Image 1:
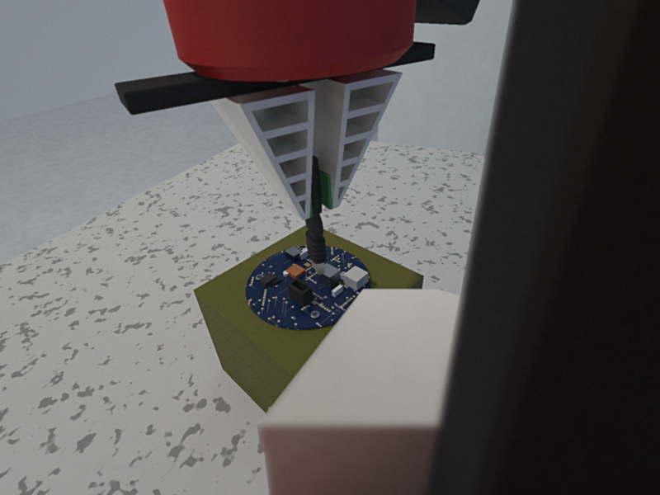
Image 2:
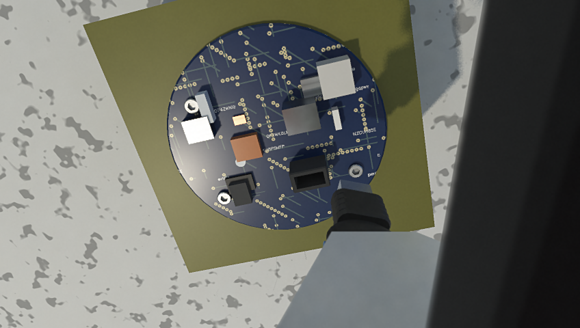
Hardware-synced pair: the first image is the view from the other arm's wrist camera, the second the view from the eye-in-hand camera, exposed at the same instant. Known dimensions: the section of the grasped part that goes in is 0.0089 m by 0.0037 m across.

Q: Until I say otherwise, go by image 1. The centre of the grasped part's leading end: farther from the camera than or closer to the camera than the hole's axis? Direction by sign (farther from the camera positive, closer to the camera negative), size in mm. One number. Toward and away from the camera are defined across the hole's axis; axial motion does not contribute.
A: -8
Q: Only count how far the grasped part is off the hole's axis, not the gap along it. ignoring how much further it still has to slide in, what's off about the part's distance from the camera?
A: it's too close
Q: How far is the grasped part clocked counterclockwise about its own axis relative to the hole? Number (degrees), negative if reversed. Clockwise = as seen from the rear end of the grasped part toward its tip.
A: -24
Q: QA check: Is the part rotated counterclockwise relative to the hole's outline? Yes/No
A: No
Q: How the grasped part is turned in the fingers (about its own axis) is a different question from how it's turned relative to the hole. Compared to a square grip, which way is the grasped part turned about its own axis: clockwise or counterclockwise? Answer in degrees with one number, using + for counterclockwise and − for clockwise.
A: -11
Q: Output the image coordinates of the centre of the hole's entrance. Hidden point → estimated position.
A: (299, 285)
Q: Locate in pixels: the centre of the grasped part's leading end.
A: (318, 269)
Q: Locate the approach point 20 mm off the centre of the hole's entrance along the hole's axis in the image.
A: (295, 256)
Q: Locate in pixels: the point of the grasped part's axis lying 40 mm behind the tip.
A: (311, 199)
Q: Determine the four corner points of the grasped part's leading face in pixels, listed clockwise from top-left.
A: (312, 265), (318, 263), (324, 273), (318, 275)
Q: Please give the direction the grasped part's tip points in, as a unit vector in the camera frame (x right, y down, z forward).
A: [0.06, 0.82, 0.57]
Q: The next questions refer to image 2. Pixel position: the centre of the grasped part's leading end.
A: (353, 187)
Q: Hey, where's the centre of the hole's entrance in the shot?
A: (309, 180)
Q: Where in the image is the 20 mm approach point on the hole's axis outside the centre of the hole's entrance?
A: (311, 212)
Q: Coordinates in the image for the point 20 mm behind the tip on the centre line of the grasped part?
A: (362, 225)
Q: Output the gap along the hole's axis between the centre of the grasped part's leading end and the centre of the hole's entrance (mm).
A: 16 mm
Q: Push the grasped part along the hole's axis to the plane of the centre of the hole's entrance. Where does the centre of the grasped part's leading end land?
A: (347, 163)
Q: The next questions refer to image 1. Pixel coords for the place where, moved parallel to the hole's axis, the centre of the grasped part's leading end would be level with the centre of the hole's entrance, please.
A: (320, 292)
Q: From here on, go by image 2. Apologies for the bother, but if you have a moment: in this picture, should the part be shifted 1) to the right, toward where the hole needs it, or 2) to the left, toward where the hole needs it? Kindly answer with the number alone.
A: 2
